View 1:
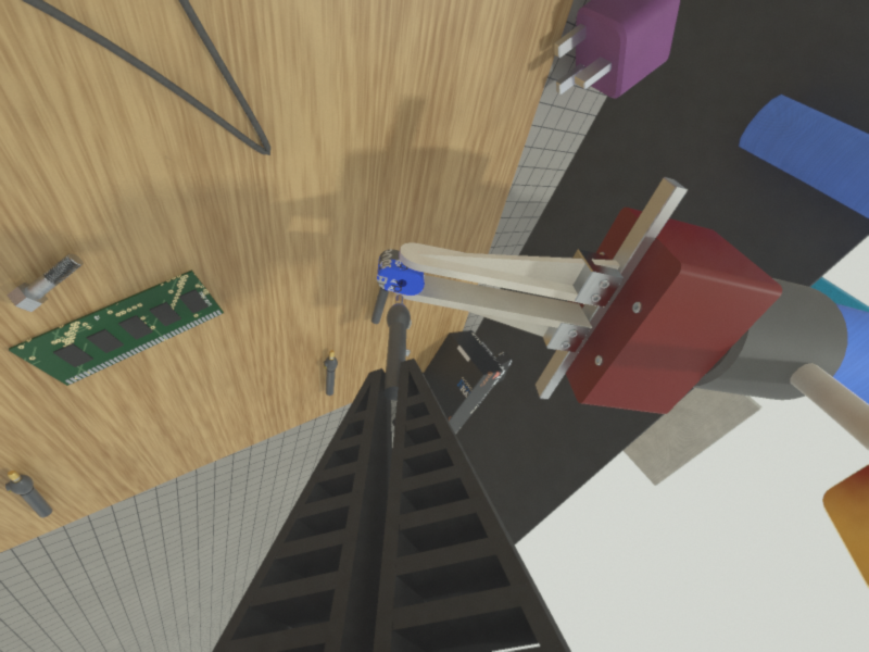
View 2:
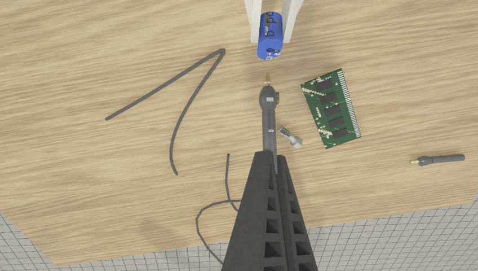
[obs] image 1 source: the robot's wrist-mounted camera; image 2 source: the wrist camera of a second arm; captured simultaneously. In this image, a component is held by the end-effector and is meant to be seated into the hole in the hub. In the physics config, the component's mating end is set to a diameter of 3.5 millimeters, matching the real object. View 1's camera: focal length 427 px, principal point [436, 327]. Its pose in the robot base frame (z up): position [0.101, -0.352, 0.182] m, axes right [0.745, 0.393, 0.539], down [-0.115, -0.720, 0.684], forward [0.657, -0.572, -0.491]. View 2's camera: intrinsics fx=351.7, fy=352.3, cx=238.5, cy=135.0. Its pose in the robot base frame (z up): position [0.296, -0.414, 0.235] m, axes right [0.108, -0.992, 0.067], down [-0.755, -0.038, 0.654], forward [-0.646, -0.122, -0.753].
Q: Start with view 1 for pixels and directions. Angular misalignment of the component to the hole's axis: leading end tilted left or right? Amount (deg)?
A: 1.0° right

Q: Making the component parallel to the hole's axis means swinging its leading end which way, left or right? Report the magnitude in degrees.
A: 1.0° left
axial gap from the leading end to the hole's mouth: 12.8 mm
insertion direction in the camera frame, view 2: [0.00, -0.96, 0.28]
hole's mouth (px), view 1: [402, 283]
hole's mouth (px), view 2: [270, 50]
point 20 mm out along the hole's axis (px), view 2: [270, 85]
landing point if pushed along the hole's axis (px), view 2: [266, 51]
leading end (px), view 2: [267, 73]
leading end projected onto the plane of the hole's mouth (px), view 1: [400, 279]

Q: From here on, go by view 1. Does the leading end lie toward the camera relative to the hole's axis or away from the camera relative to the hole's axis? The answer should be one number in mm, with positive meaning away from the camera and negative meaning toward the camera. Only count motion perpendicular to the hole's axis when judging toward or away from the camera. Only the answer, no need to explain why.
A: -1.8

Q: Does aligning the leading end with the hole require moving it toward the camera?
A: no
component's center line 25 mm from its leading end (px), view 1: [397, 337]
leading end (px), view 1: [399, 297]
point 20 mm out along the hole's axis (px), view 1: [401, 311]

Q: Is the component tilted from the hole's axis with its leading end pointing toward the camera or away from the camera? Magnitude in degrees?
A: 0.5° toward
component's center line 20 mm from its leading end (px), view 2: [268, 111]
